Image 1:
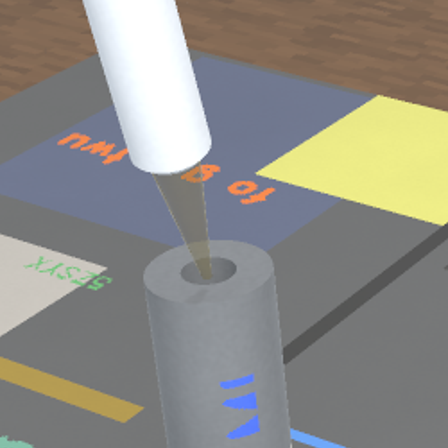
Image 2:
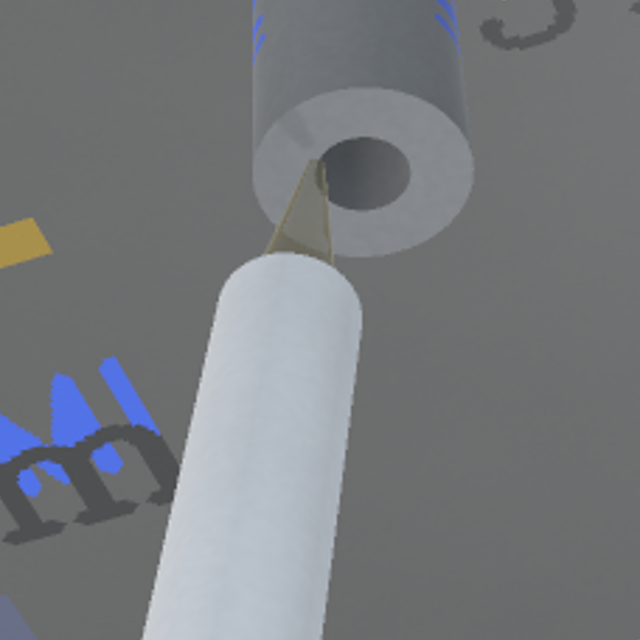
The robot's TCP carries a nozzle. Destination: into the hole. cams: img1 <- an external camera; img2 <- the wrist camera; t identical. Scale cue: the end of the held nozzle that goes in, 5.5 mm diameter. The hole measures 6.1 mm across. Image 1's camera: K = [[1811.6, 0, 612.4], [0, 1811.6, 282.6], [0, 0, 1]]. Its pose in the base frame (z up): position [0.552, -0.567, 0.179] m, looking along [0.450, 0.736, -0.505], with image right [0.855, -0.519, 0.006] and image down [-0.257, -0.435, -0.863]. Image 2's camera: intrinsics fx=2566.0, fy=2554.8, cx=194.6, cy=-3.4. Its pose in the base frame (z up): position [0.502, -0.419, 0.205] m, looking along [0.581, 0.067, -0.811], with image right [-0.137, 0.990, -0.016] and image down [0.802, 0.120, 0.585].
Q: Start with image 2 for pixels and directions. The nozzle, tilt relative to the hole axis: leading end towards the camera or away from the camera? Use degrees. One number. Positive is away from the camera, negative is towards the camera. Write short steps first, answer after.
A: If it were straight, the nozzle would be seen about 40° from end-on
It's seen about 29° from end-on
Its tail end leans 40 - 29 = 11° towards the camera, so its leading end points away from the camera
Answer: 11
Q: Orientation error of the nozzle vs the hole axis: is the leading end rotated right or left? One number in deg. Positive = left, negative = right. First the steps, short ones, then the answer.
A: Leading end at [316, 166]
30 mm back along its center line: [267, 441]
If it were straight, that would be at [328, 521]
The difference has a component of 56.1 px left
At about 18.83 px/mm, that's 56.1 / 18.83 = 3.0 mm
Its tail end leans asin(3.0 / 30) = 6° that way, so its leading end points right
Answer: -6
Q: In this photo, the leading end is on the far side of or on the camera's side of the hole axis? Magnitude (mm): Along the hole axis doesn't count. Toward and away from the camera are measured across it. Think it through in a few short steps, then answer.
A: Image 2: leading end at [316, 166], hole at [362, 174]
Image 1: leading end at [207, 276], hole at [208, 270]
Let g be the gap along the axis, d the offset away from image 2's camera, and s the offset to the right in image 2
s ≈ -2.9 mm
In image 2 it looks -0.7 mm out along the axis: 0.64 g + 0.77 d + 0.01 s = -0.7
In image 1 it looks -0.3 mm across the axis (right is positive): 0.88 d - 0.48 s = -0.3
Solving: g = 1.3 mm, d = -1.9 mm
Answer: Camera's side, 1.9 mm
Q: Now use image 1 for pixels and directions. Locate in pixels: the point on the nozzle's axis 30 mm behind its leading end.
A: [142, 46]
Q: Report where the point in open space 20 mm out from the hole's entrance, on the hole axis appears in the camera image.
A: [188, 105]
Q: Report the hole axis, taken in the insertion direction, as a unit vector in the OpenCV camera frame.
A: [-0.01, 0.86, 0.51]
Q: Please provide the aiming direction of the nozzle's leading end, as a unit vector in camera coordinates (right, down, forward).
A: [0.06, 0.74, 0.67]
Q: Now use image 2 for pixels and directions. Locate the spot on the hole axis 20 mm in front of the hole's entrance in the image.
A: [375, 396]
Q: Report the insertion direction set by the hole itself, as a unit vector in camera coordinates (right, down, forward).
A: [0.02, -0.58, 0.81]
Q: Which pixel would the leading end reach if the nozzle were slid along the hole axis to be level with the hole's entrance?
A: [315, 153]
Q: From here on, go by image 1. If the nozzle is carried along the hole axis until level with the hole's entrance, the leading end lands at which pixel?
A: [208, 286]
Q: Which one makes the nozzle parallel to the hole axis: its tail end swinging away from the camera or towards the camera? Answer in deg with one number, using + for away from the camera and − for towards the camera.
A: 10
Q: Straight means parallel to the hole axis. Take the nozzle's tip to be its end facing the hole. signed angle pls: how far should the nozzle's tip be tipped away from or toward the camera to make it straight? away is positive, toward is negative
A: -10°
